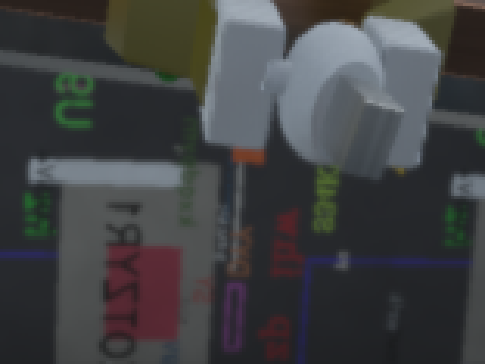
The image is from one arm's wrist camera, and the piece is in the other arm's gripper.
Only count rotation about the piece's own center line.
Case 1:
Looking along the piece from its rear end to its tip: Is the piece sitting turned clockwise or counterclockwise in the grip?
Counterclockwise
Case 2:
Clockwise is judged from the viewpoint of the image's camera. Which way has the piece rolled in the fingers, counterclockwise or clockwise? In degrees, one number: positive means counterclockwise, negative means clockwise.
-9
